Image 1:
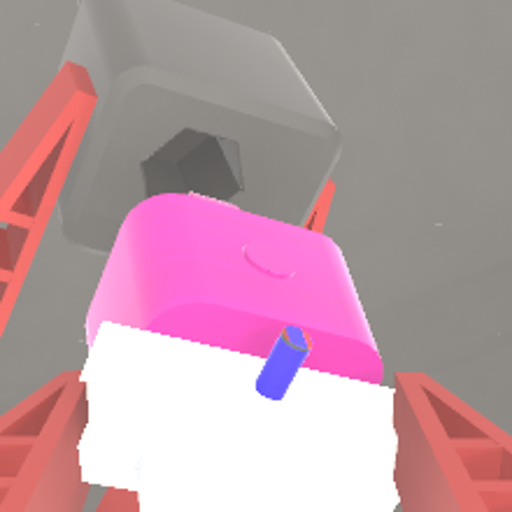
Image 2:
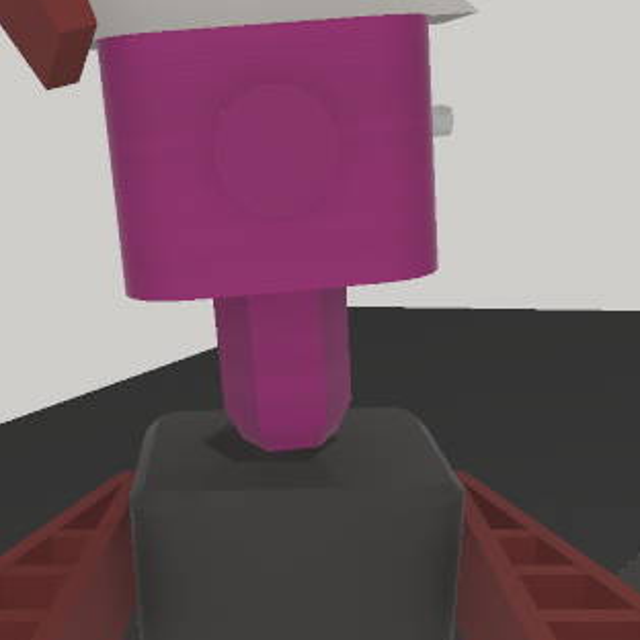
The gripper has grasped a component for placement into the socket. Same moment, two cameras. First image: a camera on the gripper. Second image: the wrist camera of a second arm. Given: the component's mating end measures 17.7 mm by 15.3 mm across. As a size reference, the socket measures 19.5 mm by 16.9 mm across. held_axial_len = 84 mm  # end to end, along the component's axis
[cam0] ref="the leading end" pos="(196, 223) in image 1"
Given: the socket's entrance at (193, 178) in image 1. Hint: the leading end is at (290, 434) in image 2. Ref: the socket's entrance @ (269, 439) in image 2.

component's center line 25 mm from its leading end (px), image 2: (276, 255)
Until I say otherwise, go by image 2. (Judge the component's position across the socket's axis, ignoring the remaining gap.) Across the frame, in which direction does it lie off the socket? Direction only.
right
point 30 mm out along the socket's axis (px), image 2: (267, 233)
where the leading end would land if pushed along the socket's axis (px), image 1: (192, 214)
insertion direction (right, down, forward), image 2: [0.00, 0.92, 0.39]
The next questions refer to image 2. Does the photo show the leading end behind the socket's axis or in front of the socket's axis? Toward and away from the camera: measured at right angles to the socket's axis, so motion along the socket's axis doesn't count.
in front
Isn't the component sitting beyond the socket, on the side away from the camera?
No
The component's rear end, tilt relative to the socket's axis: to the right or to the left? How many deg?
left, 4°
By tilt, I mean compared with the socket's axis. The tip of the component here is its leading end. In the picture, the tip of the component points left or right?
right
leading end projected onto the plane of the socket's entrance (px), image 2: (290, 456)
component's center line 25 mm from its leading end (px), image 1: (215, 303)
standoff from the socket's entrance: 3.3 mm
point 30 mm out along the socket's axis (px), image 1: (231, 271)
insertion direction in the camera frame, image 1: [-0.21, -0.64, 0.74]
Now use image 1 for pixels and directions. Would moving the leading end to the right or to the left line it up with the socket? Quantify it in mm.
right, 2.5 mm
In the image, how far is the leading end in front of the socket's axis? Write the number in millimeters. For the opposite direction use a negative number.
-7.1
